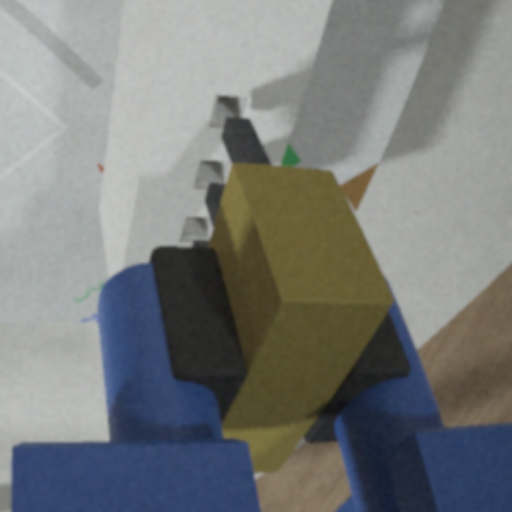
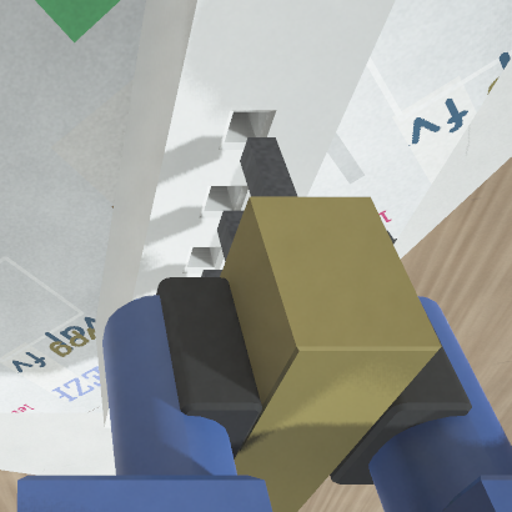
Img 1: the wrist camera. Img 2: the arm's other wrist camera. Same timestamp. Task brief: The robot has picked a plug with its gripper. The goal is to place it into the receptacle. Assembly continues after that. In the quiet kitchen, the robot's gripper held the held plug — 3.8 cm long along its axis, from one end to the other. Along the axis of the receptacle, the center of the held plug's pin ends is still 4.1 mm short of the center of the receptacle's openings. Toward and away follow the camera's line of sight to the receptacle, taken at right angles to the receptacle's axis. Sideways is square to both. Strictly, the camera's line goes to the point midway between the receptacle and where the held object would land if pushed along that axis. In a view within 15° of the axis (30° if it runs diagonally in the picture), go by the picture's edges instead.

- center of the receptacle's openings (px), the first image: [215, 175]
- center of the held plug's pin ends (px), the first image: [217, 192]
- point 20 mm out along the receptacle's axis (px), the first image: [245, 268]
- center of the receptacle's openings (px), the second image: [223, 201]
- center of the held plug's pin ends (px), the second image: [232, 220]
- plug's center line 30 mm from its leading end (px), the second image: [280, 392]
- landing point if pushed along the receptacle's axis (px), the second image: [226, 201]
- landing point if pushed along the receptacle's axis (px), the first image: [212, 175]

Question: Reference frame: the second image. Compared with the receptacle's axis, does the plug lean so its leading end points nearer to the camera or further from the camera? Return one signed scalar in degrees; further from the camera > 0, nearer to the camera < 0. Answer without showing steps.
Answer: -1

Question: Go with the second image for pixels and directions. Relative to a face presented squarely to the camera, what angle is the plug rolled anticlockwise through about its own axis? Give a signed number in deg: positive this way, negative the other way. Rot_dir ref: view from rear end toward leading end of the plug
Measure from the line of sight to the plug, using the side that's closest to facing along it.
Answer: -26

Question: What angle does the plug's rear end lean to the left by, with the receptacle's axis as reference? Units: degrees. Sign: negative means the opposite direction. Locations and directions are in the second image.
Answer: 0
